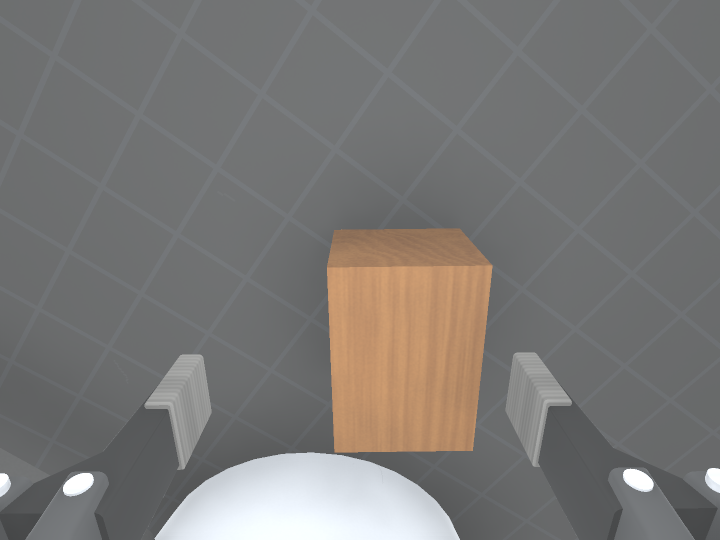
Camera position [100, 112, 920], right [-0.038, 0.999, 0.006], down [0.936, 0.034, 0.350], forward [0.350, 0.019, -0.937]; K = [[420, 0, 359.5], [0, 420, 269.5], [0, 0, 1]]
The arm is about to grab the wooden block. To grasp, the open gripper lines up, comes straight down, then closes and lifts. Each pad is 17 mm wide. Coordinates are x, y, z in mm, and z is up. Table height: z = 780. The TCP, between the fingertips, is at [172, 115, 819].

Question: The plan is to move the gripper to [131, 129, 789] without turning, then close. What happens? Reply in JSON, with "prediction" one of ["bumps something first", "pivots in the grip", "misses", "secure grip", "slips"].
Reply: {"prediction": "secure grip"}
